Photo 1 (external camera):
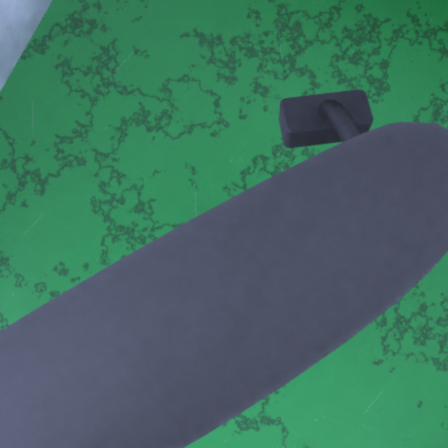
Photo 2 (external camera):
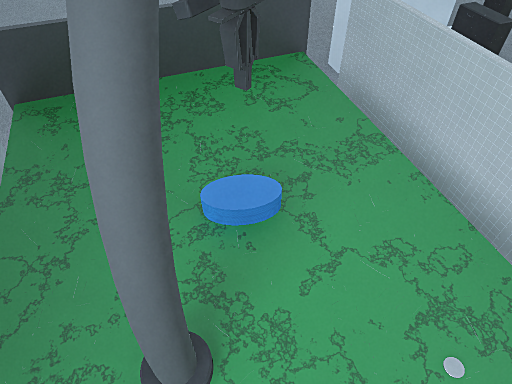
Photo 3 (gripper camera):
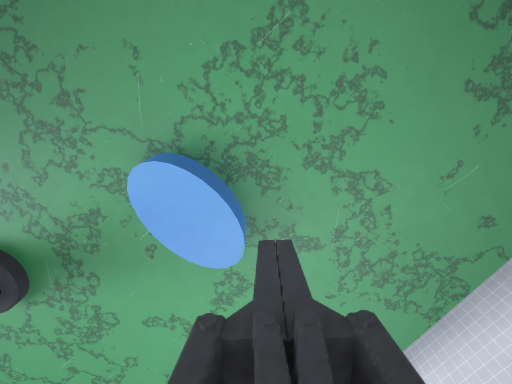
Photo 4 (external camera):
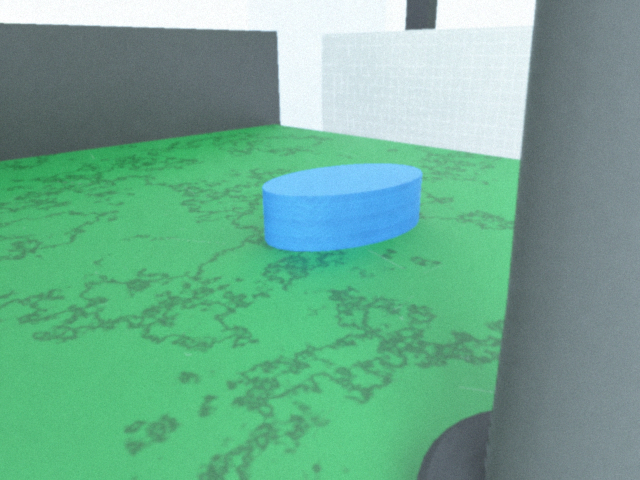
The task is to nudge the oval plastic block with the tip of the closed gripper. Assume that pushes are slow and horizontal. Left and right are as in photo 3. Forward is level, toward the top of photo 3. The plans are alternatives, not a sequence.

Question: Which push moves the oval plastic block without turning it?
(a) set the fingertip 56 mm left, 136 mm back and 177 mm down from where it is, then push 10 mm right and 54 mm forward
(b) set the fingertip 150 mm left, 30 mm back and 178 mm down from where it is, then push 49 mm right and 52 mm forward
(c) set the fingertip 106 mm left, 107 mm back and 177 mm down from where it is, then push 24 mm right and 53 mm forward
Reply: (c)

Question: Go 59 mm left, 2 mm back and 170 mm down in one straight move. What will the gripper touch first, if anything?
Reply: The oval plastic block

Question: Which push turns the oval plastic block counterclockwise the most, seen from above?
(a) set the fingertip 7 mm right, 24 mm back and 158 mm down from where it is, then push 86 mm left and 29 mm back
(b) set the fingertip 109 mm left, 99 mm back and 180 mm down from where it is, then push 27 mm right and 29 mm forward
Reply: (b)

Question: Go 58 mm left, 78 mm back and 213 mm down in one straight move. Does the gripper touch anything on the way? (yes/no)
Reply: yes
